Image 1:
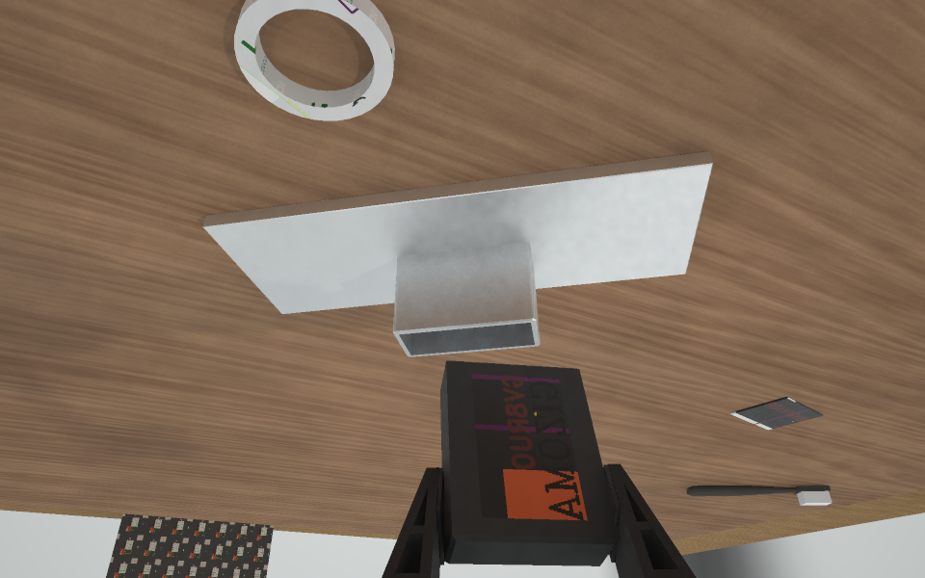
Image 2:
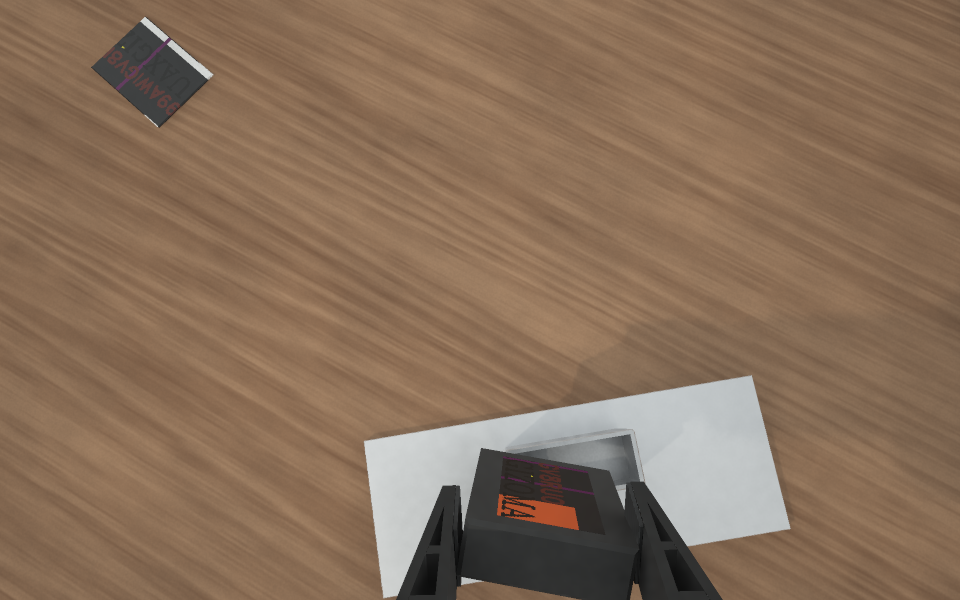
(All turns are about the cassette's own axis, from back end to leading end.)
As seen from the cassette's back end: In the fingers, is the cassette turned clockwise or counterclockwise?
clockwise

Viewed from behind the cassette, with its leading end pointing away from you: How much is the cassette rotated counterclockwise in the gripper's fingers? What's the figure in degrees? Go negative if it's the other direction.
-11

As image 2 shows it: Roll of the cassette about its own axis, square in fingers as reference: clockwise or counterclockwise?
clockwise

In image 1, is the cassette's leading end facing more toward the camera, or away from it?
away
